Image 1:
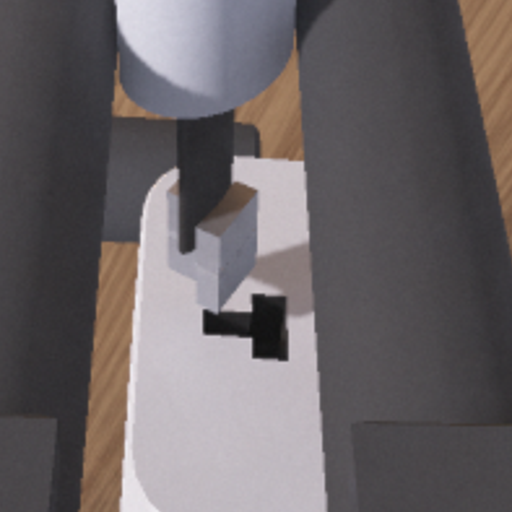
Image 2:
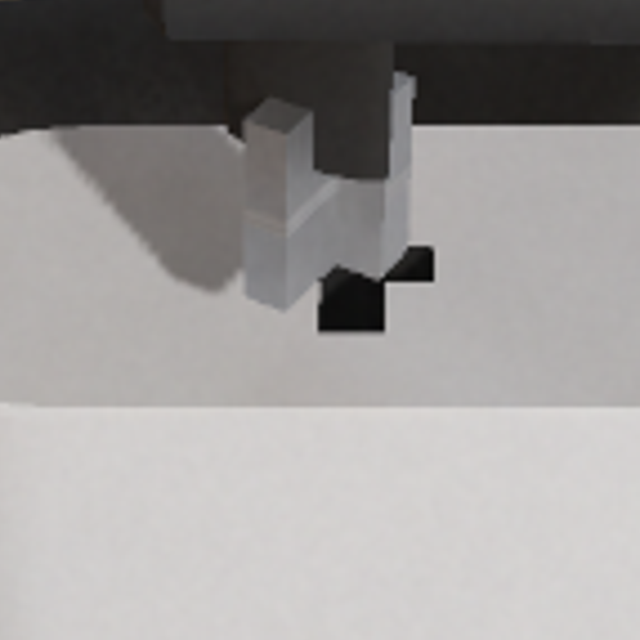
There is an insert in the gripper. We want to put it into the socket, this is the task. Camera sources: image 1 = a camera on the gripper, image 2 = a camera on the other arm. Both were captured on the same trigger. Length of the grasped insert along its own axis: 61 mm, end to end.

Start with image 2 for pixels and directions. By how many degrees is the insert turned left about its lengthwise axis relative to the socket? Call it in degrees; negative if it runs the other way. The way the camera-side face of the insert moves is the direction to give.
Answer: 30

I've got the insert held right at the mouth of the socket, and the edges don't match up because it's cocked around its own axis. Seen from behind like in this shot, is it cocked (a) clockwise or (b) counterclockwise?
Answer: a

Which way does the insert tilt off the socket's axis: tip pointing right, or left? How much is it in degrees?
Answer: left, 1°

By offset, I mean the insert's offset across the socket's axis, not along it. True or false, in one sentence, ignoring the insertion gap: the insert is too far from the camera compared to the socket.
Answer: False, it is not too far from the camera.

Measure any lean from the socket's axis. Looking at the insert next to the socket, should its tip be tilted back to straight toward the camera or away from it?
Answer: Its tip should be tilted back toward the camera.

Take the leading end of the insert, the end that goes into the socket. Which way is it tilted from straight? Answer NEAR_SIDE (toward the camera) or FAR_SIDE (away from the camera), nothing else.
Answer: FAR_SIDE

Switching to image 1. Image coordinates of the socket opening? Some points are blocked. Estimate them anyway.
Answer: (245, 324)

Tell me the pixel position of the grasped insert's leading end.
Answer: (205, 275)

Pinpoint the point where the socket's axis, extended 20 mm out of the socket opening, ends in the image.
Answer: (268, 151)

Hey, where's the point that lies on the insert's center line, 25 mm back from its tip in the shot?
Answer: (207, 53)

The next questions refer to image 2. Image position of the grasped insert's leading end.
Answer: (304, 268)

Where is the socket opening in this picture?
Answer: (351, 288)

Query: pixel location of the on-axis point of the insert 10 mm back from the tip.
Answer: (306, 74)

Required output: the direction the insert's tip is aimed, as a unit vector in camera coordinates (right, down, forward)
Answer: [0.01, 0.86, 0.51]

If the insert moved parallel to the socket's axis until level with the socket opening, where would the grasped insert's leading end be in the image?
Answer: (305, 335)

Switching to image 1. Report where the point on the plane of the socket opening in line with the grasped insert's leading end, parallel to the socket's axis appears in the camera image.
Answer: (202, 303)
